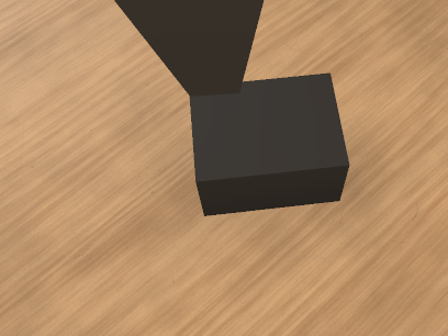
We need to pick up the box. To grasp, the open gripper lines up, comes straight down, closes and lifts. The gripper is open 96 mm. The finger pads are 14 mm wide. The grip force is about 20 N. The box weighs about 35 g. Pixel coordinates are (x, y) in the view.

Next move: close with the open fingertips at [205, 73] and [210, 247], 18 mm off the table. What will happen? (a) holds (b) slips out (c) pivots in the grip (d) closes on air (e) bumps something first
a
